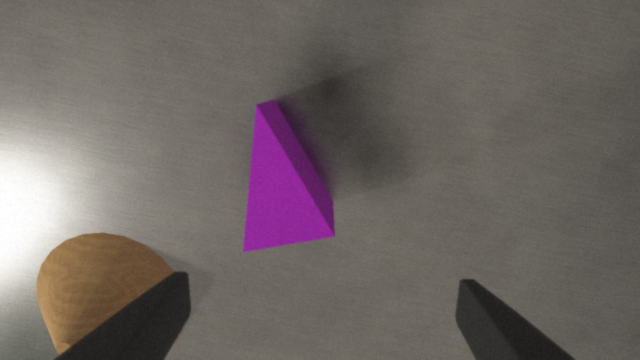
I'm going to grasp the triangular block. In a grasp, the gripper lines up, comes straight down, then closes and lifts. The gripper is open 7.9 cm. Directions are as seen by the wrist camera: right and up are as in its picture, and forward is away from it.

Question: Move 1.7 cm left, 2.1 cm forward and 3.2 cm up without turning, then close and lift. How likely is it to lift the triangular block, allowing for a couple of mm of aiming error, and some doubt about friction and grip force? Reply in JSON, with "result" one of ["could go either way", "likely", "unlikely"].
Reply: {"result": "could go either way"}

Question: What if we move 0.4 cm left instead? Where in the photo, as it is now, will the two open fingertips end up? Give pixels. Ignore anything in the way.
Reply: (176, 291) and (443, 298)

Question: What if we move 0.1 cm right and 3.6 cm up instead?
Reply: (191, 169) and (459, 174)

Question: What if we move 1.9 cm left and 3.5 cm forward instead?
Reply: (173, 263) and (374, 268)

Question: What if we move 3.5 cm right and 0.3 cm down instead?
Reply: (307, 300) and (576, 307)
